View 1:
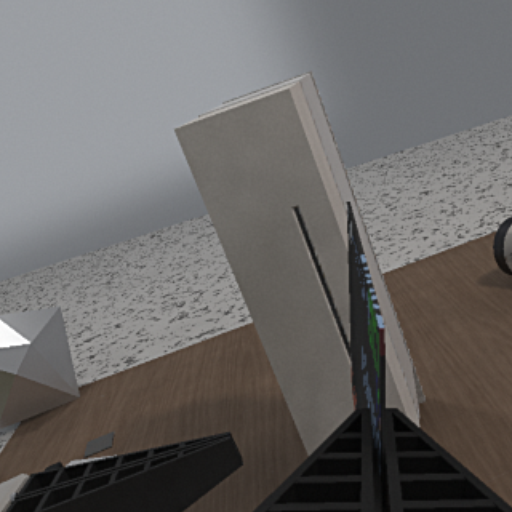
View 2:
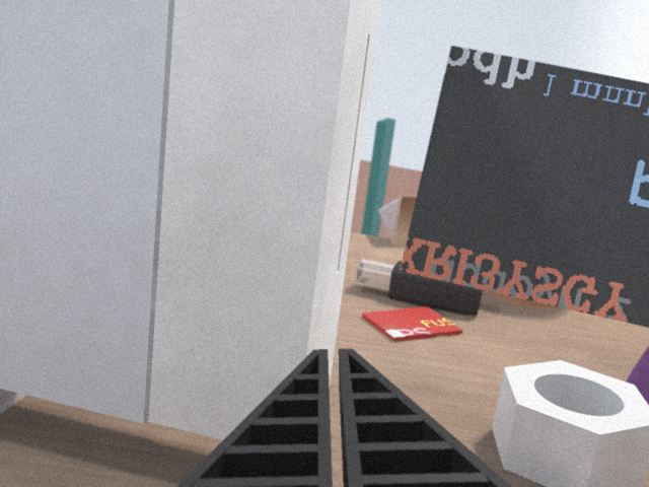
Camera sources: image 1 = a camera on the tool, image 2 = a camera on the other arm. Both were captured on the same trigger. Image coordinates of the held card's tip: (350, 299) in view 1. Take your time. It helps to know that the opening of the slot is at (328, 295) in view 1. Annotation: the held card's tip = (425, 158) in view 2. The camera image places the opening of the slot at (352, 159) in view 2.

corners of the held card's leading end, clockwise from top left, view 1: (346, 206), (350, 206), (354, 384), (351, 385)
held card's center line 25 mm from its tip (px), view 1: (357, 335)
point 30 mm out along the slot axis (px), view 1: (323, 332)
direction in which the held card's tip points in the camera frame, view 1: [-0.08, -0.35, 0.93]
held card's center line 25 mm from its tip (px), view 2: (532, 180)
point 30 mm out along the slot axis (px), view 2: (484, 180)
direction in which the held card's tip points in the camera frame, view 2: [-0.97, -0.22, 0.12]
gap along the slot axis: 15.6 mm
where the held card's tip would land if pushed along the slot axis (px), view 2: (360, 147)
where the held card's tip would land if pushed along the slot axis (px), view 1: (351, 282)
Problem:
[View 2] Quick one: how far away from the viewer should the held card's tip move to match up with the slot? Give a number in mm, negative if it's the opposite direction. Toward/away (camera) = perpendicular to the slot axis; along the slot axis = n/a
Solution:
-7.3
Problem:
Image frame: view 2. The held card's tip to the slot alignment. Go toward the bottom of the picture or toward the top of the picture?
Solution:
down
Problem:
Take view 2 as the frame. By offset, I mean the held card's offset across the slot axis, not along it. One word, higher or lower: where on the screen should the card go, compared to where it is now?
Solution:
lower
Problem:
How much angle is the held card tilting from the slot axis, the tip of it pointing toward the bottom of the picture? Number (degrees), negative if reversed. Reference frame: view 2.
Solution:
-2.6
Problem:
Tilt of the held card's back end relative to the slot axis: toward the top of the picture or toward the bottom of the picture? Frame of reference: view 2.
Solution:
down
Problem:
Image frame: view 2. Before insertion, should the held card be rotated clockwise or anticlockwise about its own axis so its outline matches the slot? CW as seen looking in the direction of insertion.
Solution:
anticlockwise
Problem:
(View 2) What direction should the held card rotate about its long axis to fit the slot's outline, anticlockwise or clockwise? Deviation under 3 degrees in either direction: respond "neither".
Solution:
anticlockwise
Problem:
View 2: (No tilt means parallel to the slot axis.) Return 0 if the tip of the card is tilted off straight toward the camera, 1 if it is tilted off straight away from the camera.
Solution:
0
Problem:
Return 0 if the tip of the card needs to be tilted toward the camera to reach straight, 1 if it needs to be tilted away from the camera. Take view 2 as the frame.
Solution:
1
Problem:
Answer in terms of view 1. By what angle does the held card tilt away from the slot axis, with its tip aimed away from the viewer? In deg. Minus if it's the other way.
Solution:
-1.6
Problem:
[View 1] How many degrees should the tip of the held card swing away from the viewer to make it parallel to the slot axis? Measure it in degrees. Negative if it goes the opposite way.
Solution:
1.6
